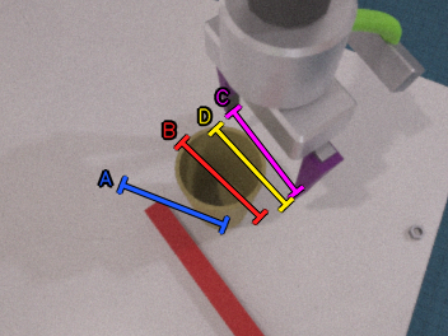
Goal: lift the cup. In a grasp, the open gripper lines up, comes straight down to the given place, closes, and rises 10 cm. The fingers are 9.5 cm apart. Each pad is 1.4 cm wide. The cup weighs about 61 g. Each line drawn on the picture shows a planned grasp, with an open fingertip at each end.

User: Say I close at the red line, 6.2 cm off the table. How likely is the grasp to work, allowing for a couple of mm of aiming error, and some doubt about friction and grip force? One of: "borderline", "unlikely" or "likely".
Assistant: likely
